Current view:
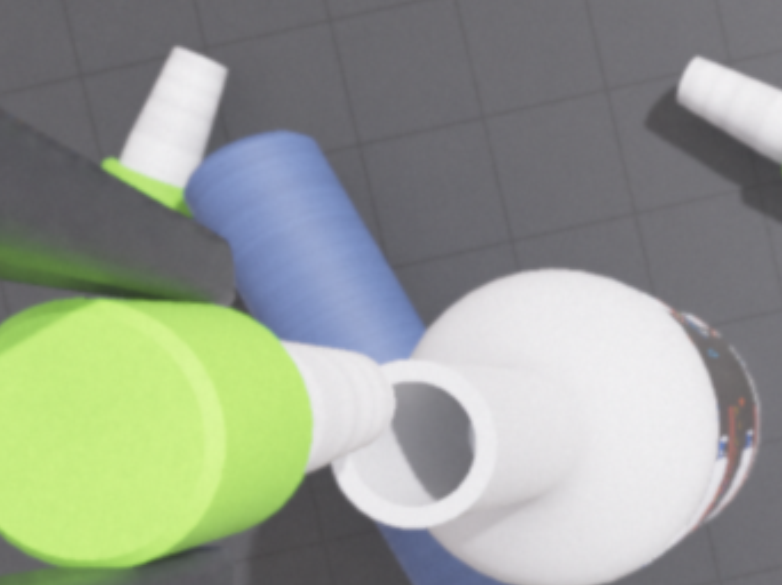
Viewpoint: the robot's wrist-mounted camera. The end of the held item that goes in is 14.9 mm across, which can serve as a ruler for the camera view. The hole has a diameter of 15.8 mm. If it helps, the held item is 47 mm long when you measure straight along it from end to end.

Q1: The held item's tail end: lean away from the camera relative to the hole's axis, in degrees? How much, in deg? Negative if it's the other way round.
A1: 0
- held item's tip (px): (344, 401)
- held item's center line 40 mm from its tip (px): (131, 429)
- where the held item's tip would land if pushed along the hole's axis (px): (389, 401)
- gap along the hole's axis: 12.9 mm
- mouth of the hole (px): (413, 443)
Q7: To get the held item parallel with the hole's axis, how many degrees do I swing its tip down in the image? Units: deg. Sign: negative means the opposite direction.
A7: 3
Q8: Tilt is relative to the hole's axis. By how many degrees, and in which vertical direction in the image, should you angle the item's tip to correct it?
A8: 3° down
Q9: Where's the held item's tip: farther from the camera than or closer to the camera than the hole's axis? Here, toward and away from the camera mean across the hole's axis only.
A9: farther
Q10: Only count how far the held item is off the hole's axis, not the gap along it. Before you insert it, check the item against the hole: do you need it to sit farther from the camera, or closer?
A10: Closer
